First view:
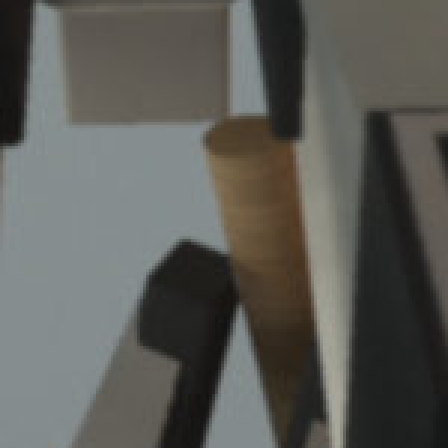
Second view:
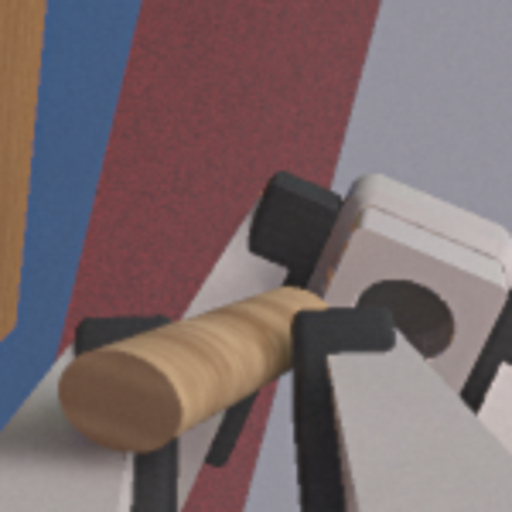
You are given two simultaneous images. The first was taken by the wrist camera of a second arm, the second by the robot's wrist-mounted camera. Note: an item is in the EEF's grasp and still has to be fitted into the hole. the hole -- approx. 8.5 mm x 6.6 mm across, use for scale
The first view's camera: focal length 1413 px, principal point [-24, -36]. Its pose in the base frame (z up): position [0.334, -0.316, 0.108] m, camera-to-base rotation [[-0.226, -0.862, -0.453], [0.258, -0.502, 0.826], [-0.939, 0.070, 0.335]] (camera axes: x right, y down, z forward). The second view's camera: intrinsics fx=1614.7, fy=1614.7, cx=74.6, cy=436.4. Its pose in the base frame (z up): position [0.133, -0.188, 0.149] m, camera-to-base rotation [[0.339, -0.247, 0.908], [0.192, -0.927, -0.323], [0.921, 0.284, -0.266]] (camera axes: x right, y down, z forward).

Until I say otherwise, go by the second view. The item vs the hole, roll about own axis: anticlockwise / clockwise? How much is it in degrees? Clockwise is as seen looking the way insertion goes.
6° anticlockwise
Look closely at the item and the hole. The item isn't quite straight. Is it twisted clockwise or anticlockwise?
anticlockwise
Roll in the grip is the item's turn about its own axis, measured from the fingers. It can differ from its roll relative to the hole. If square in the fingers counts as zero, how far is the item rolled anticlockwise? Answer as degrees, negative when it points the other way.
-20
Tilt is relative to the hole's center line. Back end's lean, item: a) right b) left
b
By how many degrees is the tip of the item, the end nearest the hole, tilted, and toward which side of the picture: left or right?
8° to the right
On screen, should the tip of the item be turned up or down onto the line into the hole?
up
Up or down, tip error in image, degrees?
Down 7°
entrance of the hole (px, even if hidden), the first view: [145, 83]
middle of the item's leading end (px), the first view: [246, 136]
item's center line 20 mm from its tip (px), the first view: [282, 300]
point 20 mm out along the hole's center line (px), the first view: [151, 260]
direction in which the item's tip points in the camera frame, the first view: [-0.26, -0.81, -0.52]
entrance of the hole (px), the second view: [403, 320]
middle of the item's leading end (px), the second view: [293, 322]
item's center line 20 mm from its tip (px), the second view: [234, 349]
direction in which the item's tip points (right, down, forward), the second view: [0.34, -0.16, 0.93]
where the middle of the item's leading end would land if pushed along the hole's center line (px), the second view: [297, 313]
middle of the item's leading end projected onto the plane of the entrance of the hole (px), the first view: [246, 101]
